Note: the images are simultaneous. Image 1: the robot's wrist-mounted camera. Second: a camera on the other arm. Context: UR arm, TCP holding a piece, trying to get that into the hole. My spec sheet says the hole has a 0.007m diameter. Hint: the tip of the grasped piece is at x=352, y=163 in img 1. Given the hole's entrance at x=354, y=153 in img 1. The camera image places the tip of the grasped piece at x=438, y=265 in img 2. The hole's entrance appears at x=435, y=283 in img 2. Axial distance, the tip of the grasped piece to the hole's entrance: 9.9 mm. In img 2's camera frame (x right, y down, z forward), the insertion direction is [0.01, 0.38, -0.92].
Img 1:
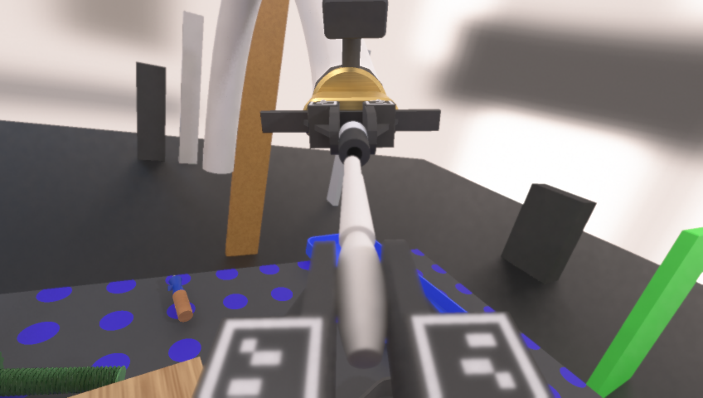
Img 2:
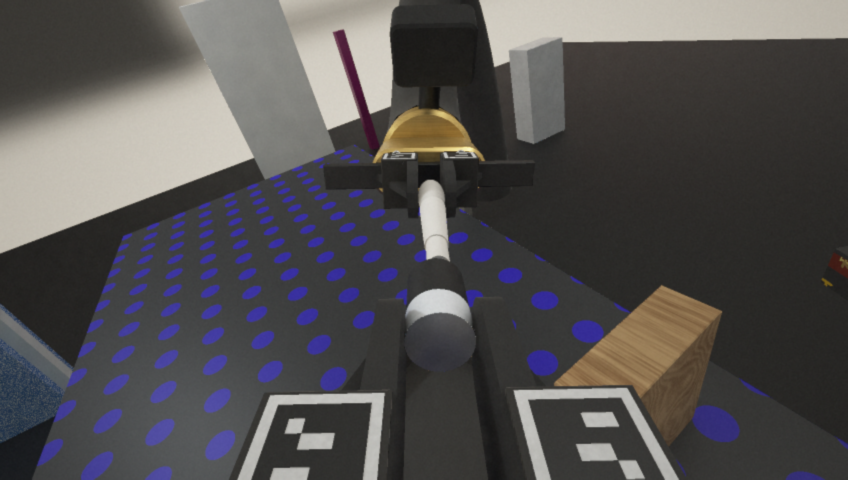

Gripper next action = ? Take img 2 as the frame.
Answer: Move the piece 0.13 cm left. Then push it straight in.
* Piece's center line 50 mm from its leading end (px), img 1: x=356, y=238
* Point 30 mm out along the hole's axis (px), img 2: x=431, y=238
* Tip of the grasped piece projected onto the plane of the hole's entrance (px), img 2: x=440, y=283
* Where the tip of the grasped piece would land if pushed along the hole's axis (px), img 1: x=351, y=153
